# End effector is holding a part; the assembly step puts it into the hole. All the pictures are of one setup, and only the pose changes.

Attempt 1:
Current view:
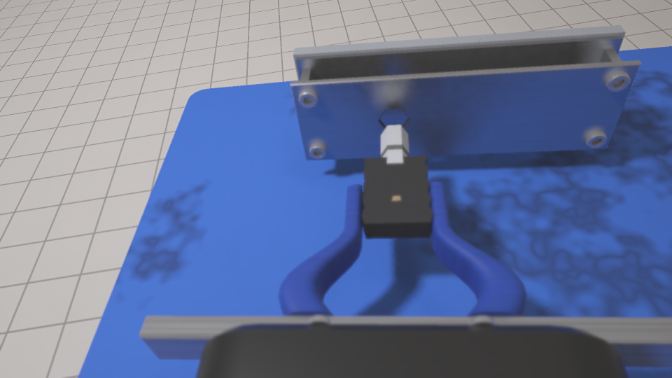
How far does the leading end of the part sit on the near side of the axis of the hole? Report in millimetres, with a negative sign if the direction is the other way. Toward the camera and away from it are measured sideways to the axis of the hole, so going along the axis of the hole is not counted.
0.0

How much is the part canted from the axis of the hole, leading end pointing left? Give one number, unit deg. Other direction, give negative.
0

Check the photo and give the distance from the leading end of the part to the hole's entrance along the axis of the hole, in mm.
7.6 mm

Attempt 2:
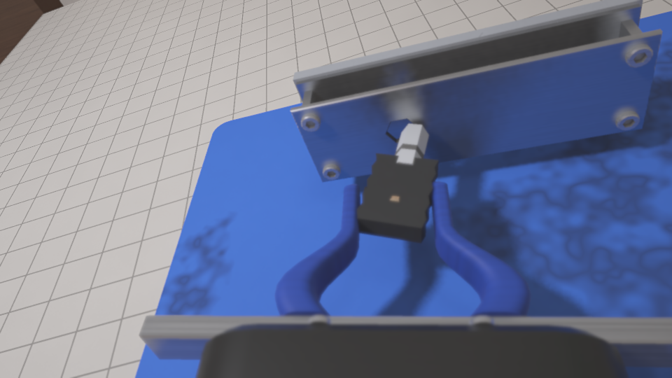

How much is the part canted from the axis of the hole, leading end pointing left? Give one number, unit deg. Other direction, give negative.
-13

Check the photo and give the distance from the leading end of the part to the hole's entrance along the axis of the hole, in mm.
1.1 mm

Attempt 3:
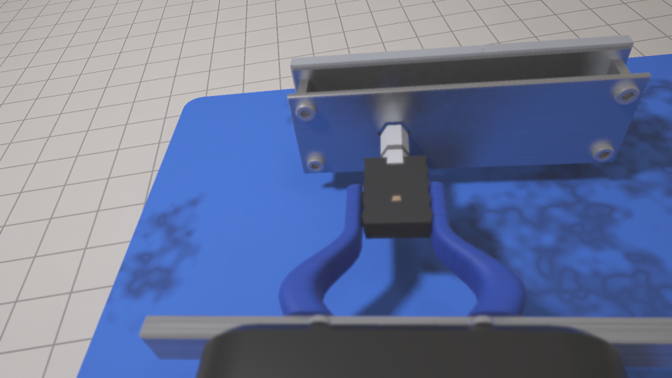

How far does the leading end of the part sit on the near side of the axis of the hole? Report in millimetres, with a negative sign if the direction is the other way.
-0.3

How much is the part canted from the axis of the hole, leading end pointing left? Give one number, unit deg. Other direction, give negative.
0

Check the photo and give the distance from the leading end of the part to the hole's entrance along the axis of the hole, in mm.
0.2 mm

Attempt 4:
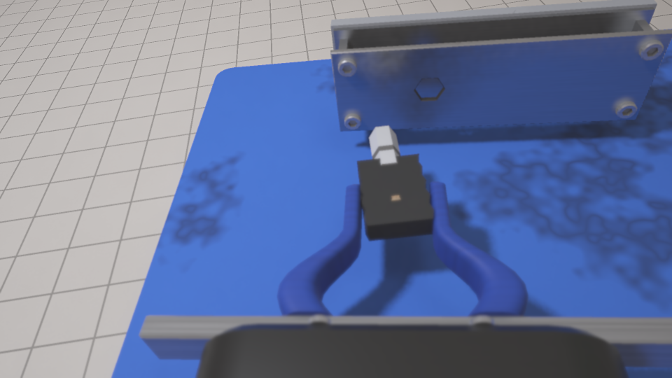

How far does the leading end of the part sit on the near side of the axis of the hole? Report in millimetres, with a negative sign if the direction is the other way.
-3.0

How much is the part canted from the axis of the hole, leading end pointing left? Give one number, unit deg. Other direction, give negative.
7

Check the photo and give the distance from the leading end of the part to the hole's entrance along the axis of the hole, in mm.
19.8 mm

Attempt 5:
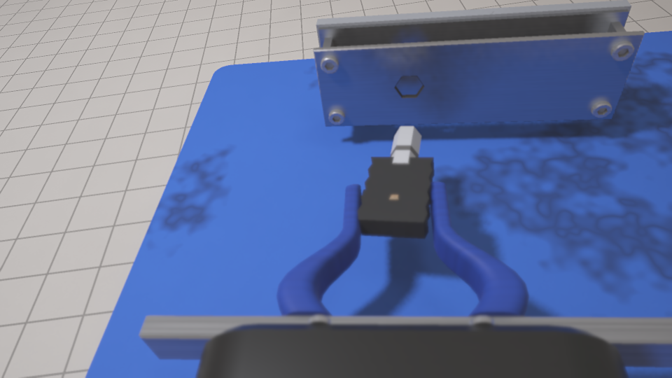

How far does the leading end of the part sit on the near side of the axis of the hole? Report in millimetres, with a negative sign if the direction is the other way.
-2.2

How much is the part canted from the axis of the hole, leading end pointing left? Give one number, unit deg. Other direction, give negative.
-7

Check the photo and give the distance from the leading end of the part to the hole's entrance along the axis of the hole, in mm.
25.5 mm

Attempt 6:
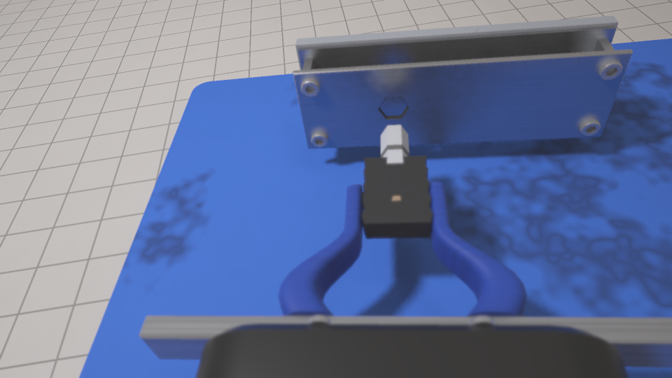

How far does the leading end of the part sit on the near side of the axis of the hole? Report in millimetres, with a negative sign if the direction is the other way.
0.0

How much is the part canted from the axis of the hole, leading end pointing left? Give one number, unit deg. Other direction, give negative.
0

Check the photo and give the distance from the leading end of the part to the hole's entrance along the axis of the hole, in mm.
14.3 mm
